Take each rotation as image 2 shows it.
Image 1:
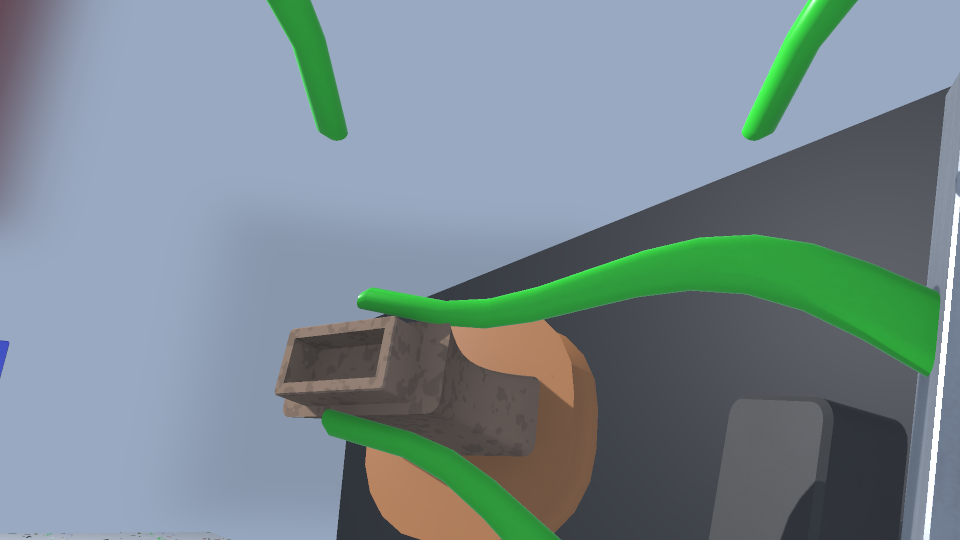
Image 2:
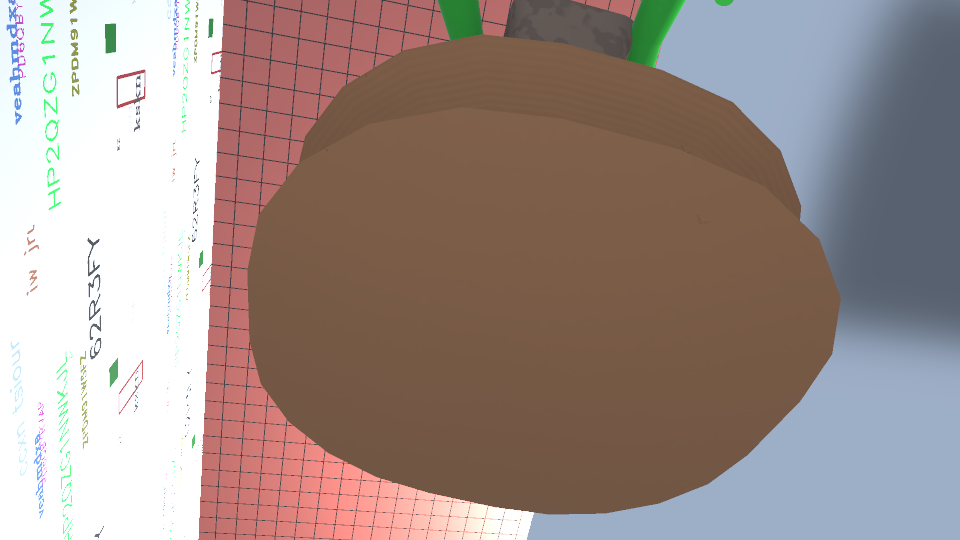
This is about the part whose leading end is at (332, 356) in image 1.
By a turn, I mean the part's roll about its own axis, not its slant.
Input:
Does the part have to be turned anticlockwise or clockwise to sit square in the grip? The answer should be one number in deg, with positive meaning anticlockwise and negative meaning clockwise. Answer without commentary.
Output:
13
